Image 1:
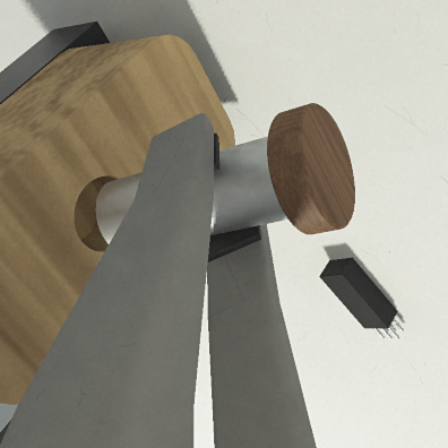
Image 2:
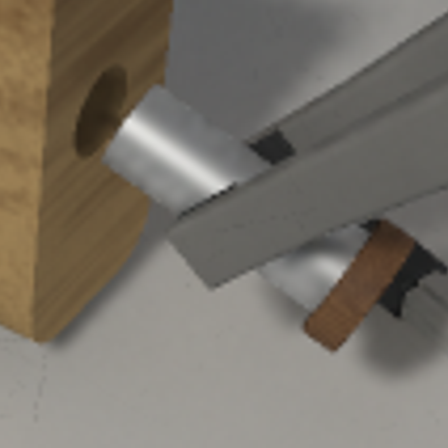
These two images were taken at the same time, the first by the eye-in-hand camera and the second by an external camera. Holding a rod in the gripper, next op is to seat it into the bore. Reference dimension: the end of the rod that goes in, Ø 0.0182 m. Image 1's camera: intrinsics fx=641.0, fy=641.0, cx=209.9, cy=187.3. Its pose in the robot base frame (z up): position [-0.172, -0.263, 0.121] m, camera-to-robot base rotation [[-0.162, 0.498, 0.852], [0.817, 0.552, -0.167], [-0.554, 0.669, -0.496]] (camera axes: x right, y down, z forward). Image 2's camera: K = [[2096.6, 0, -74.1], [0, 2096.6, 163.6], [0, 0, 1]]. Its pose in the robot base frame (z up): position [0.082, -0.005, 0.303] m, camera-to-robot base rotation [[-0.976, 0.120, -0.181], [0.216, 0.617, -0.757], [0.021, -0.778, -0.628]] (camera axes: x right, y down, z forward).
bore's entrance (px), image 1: x=106, y=213
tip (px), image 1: x=121, y=216
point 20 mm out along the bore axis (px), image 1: x=157, y=222
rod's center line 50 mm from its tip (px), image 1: x=303, y=171
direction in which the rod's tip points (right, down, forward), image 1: [-0.83, 0.21, 0.52]
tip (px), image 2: x=129, y=123
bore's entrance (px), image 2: x=101, y=111
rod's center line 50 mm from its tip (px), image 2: x=347, y=277
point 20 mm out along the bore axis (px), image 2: x=192, y=150
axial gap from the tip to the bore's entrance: 6.3 mm
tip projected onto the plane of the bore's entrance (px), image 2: x=101, y=111
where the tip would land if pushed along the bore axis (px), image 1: x=106, y=213
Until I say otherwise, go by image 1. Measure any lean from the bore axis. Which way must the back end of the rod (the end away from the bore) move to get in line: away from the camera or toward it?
Toward it
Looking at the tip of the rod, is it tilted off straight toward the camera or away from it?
Toward
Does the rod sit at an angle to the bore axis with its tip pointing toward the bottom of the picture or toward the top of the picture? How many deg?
down, 18°
